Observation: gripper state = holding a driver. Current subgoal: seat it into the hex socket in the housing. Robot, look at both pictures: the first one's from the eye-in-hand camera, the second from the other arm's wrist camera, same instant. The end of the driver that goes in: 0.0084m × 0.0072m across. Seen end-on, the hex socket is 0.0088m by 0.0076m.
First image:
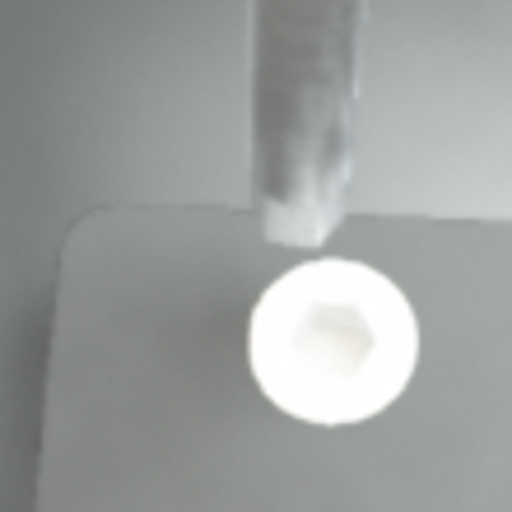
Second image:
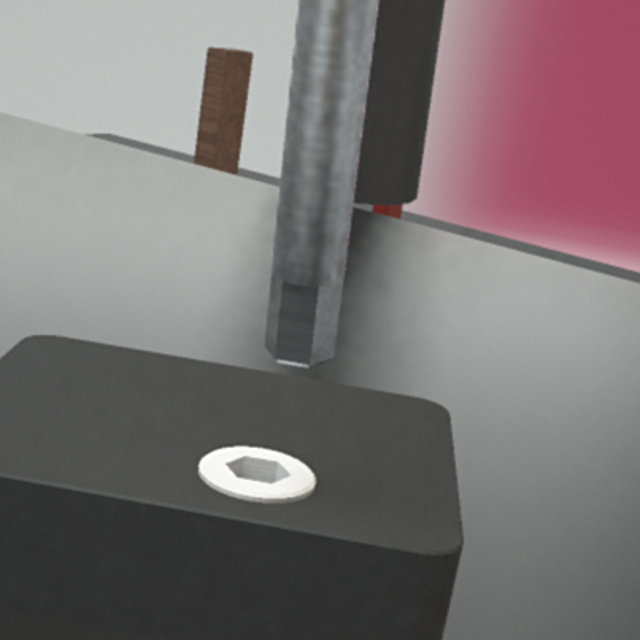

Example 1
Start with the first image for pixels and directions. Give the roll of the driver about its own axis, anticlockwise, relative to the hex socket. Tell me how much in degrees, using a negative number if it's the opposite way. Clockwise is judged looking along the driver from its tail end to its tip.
-7

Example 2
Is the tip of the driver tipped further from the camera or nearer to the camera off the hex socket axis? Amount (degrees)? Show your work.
Tip at (298, 208)
30 mm back along its center line: (305, 47)
If it were straight, that would be at (287, 72)
The difference has a component of 24.0 px further from the camera
At about 12.47 px/mm, that's 24.0 / 12.47 = 1.9 mm
Its tail end leans asin(1.9 / 30) = 4° that way, so its tip points nearer to the camera
Answer: 4° nearer

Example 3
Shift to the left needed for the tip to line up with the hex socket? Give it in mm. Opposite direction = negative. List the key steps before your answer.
Tip at (298, 208), hex socket at (332, 339)
Gap along the axis ≈ 17.9 mm
Pushed straight in, it lands at (303, 272)
Its miss has a component of 25.2 px to the left
Scale that way ≈ 10.83 px/mm
Offset = 25.2 / 10.83 = 2.3 mm
Answer: -2.3

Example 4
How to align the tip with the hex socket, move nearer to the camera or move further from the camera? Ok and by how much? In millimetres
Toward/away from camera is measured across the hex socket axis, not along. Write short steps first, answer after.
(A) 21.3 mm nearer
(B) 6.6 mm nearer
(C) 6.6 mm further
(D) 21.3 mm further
The first image: tip at (298, 208), hex socket at (332, 339)
The second image: tip at (298, 355), hex socket at (258, 469)
Let g be the gap along the axis, d the offset away from the first image's camera, and s the offset to the right in the first image
s ≈ -2.3 mm
In the first image it looks 11.3 mm out along the axis: 0.28 g + 0.96 d + 0.02 s = 11.3
In the second image it looks 13.9 mm out along the axis: 0.92 g - 0.39 d - 0.02 s = 13.9
Solving: g = 17.9 mm, d = 6.6 mm
Answer: B

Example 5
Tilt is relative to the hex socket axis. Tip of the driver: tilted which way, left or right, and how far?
3° to the left

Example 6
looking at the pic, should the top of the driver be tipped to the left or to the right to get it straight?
left
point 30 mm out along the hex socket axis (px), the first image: (328, 234)
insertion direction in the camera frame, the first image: [0.01, 0.36, 0.93]
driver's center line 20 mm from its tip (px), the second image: (317, 188)
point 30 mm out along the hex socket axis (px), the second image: (292, 240)
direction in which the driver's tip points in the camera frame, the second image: [-0.08, 0.92, 0.39]
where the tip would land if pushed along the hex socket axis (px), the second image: (276, 493)
